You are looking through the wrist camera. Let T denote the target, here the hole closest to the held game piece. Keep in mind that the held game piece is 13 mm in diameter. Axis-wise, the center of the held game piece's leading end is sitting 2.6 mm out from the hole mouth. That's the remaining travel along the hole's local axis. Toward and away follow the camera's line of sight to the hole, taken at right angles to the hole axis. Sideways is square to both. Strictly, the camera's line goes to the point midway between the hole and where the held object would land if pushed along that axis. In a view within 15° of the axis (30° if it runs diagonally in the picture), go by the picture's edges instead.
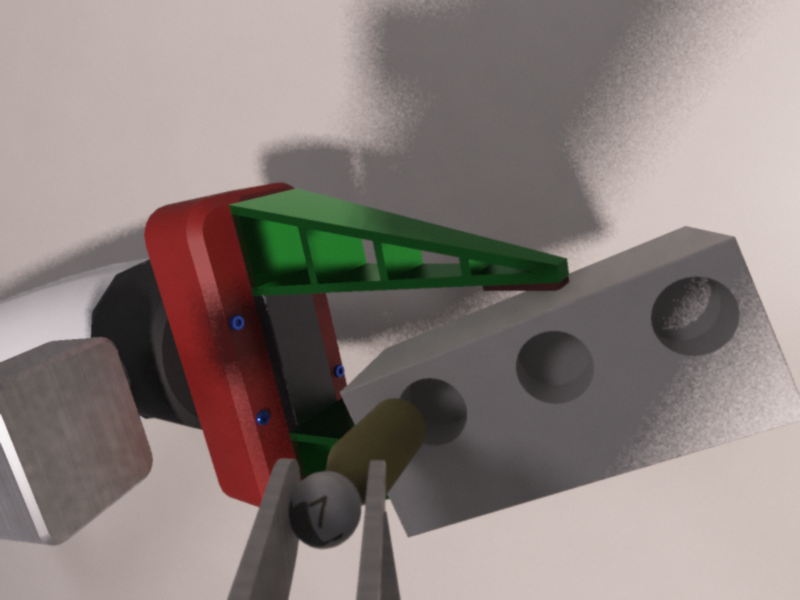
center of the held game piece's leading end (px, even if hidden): (398, 426)
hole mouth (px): (431, 412)
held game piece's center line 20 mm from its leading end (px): (363, 466)
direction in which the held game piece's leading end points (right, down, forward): [0.33, -0.17, 0.93]
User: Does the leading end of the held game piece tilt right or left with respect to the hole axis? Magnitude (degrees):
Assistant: 5° right
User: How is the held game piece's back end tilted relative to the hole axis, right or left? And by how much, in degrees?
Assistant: 5° left
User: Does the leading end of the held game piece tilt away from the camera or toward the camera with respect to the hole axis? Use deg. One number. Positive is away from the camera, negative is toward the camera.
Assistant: -2
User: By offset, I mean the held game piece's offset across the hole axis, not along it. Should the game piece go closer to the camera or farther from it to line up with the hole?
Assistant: Closer
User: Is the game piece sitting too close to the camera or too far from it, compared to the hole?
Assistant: Too far
